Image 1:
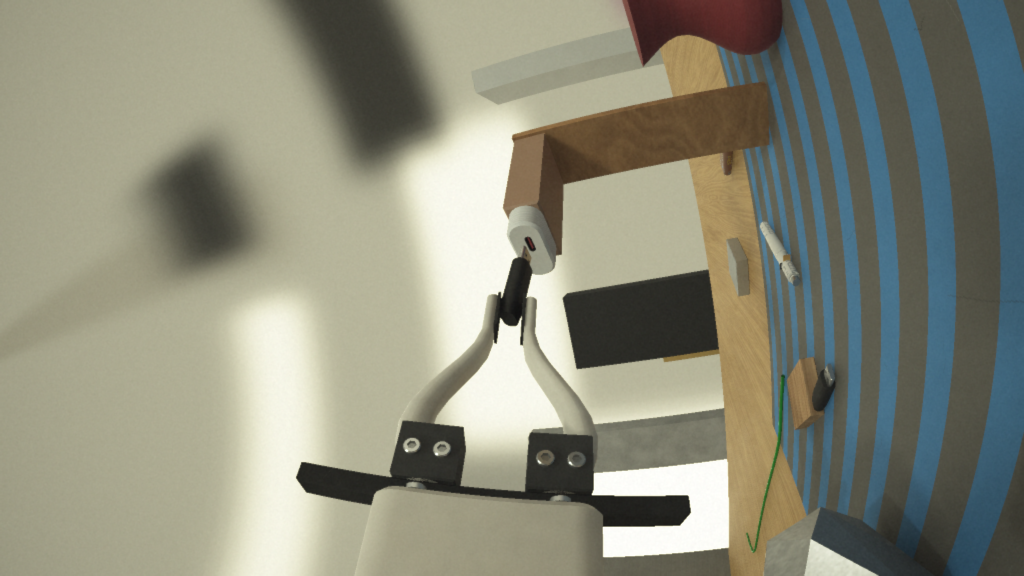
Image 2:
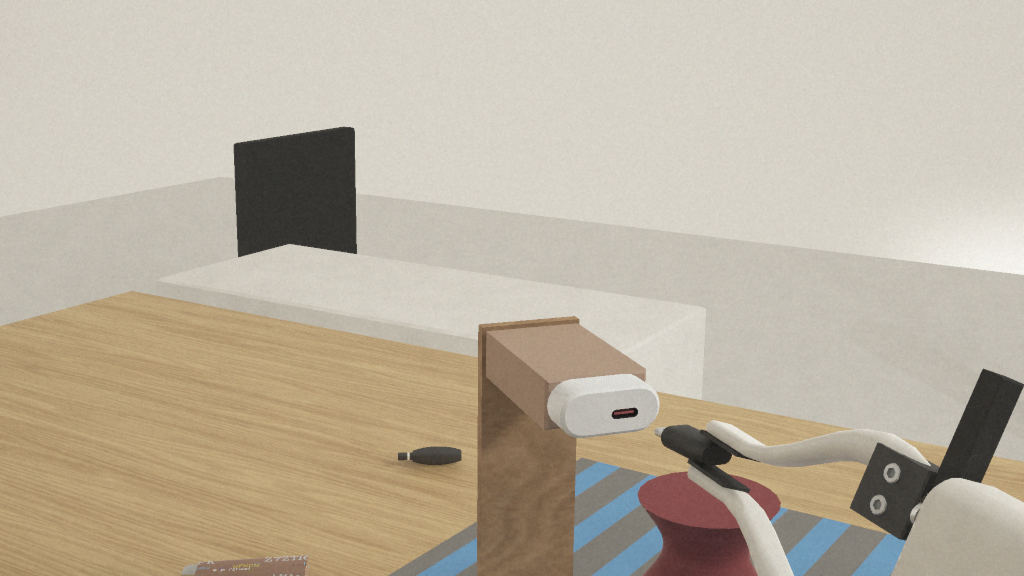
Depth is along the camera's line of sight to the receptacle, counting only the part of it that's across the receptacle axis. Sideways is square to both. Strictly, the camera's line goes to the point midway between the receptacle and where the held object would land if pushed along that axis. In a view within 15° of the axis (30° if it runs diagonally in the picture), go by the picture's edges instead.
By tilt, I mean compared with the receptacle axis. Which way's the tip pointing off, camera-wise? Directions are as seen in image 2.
Away from the camera.
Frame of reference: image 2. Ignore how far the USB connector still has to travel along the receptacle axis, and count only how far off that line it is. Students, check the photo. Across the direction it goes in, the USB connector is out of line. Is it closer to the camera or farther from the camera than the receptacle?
Farther
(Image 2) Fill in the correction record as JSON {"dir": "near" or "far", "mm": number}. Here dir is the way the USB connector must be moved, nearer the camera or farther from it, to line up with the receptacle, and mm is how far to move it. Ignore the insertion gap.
{"dir": "near", "mm": 7}
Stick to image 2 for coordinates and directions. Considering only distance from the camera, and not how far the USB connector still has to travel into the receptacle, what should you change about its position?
Move it closer to the camera
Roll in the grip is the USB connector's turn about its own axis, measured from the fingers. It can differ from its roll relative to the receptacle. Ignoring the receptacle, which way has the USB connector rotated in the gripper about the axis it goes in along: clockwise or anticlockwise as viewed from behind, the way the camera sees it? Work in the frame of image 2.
anticlockwise
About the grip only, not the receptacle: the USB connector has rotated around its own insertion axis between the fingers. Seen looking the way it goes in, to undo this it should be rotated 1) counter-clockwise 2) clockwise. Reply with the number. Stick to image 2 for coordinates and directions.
2
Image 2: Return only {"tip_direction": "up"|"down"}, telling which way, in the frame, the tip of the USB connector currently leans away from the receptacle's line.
{"tip_direction": "down"}
